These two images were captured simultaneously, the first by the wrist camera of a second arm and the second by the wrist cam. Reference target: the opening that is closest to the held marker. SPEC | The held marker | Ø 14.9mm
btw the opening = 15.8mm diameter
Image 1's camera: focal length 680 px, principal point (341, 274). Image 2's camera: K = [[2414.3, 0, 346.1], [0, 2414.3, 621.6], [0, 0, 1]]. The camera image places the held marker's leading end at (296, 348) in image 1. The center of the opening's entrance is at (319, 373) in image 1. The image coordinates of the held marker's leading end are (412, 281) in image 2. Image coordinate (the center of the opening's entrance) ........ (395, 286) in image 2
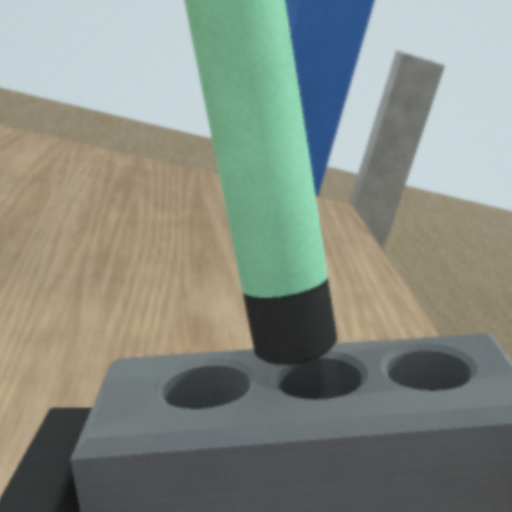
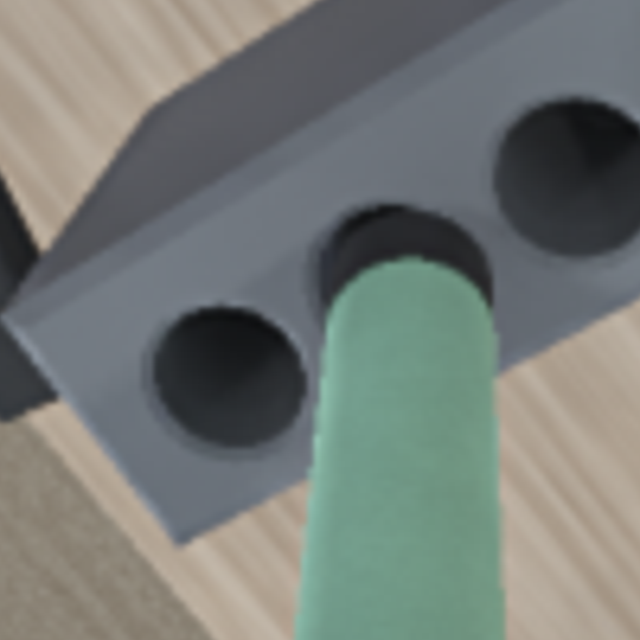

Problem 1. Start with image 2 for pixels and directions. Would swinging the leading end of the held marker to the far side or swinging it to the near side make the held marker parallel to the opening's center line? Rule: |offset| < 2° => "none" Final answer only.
near side

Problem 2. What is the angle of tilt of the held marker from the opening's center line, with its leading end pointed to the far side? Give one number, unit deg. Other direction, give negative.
3

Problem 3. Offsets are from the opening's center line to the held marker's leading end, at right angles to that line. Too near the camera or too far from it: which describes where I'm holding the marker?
Too near the camera.

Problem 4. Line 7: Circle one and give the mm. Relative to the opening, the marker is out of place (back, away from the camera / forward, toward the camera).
Forward, toward the camera, 4 mm
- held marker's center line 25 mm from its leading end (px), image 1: (272, 212)
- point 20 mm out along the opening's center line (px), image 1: (315, 271)
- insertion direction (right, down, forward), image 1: [0.02, 0.93, 0.36]
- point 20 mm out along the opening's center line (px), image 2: (360, 376)
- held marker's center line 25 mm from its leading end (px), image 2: (408, 398)
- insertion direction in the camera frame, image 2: [0.17, -0.52, 0.84]
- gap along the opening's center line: 6 mm
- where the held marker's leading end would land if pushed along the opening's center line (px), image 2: (421, 256)
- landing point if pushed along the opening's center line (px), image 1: (298, 378)
